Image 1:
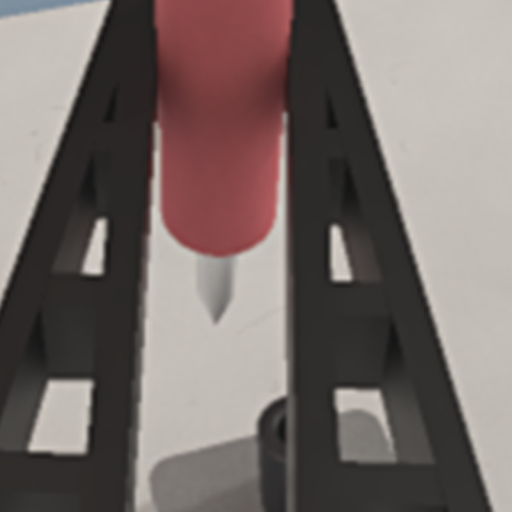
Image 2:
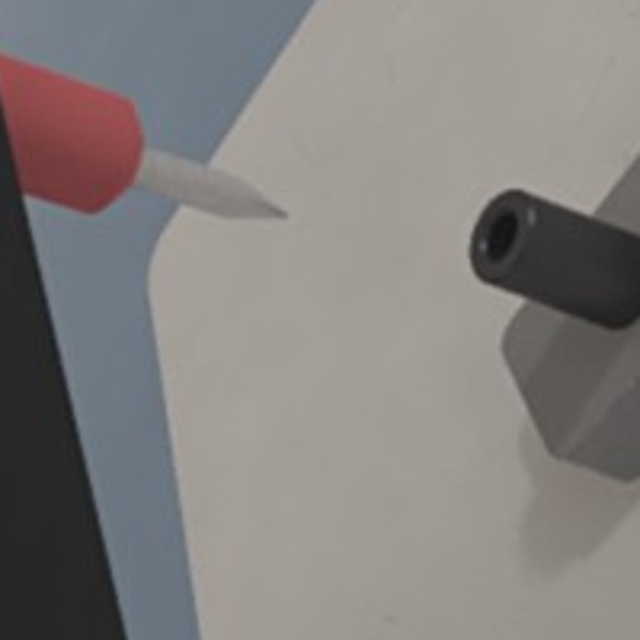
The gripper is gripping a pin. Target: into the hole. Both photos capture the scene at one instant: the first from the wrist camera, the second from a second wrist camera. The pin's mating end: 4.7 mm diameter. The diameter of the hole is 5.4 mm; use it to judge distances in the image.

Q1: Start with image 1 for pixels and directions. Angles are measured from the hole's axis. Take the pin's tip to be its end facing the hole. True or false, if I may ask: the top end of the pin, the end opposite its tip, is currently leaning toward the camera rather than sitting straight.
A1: True
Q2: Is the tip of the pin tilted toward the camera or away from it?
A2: away
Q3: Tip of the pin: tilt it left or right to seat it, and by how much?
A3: Right by 4°
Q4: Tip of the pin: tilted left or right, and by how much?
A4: Left by 4°
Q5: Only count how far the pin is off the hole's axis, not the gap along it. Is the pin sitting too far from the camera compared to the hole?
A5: Yes
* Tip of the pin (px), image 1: (215, 322)
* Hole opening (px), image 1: (297, 426)
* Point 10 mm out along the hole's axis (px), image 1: (295, 377)
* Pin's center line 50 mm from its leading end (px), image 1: (222, 42)
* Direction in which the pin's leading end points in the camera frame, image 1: [0.00, 0.68, 0.73]
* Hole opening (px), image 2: (498, 234)
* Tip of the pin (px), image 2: (286, 216)
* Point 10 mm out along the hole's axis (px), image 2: (415, 203)
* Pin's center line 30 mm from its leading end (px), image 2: (43, 134)
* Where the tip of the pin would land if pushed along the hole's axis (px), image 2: (444, 274)
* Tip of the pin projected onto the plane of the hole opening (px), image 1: (224, 420)
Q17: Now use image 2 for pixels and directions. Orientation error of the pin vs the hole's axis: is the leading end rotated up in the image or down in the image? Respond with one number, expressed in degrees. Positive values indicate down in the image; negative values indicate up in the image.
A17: -1
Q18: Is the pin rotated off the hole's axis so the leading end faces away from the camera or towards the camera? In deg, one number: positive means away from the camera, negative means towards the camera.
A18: 8
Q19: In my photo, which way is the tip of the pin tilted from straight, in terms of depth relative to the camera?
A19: Away from the camera
